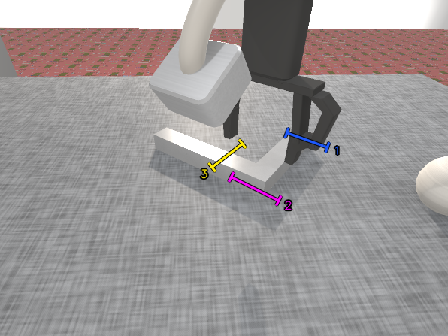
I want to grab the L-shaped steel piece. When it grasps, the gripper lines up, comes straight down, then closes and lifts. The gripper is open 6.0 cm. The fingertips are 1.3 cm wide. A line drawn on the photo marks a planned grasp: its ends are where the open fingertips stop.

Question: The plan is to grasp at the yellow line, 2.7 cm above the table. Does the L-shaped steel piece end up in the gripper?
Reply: No
